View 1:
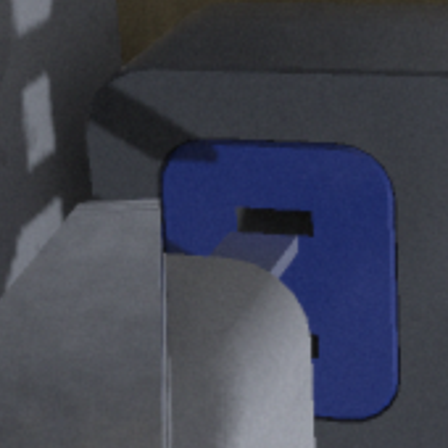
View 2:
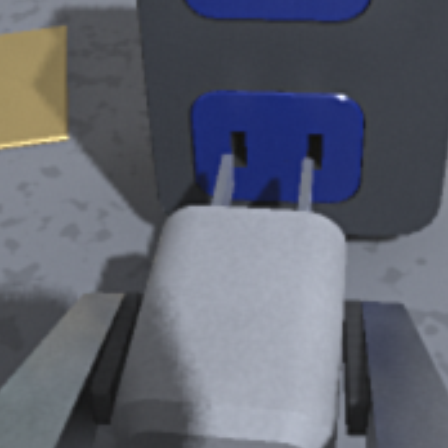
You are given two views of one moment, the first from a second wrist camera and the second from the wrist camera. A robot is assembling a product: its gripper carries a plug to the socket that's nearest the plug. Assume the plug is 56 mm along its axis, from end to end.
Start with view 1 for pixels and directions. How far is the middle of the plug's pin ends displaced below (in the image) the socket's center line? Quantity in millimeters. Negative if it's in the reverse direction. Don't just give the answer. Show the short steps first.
Leading end at [267, 305], socket at [278, 283]
Gap along the axis ≈ 6.9 mm
Pushed straight in, it lands at [287, 275]
Its miss has a component of 9.5 px up in the image
Scale that way ≈ 9.55 px/mm
Offset = 9.5 / 9.55 = 1.0 mm
=> -1.0
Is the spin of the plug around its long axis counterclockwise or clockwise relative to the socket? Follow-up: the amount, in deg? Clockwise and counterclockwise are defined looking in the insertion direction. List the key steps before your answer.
Across its leading end, its midline runs from [234, 302] to [301, 308]
Matched to the socket, that would run from [234, 303] to [301, 308]
So it's rolled about 0°
=> 0 degrees
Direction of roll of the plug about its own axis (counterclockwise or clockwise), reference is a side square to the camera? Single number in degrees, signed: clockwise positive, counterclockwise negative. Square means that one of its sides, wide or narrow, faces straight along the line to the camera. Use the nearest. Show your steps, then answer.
Across its leading end, its midline runs from [234, 302] to [301, 308]
Square to the camera, that would run from [239, 285] to [295, 325]
So it's rolled about 35° counterclockwise
=> -35
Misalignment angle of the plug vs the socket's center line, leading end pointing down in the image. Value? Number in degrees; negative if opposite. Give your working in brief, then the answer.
Leading end at [267, 305]
20 mm back along its center line: [196, 404]
If it were straight, that would be at [199, 410]
The difference has a component of 6.2 px up in the image
At about 11.01 px/mm, that's 6.2 / 11.01 = 0.6 mm
Its tail end leans asin(0.6 / 20) = 2° that way, so its leading end points down in the image
=> +2
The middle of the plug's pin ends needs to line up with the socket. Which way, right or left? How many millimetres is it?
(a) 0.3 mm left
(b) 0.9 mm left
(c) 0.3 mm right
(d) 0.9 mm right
b
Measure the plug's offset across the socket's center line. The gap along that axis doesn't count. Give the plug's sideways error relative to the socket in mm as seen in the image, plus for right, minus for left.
+0.9 mm
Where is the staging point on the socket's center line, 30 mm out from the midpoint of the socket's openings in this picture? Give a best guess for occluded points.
[176, 439]
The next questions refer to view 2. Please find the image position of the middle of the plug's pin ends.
[268, 171]
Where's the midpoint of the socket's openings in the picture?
[276, 150]
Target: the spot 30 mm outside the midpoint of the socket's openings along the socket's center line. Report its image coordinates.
[263, 277]
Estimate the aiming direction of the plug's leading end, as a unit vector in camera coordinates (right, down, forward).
[0.09, -0.62, 0.78]
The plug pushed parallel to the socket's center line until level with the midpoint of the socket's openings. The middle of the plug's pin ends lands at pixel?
[271, 145]
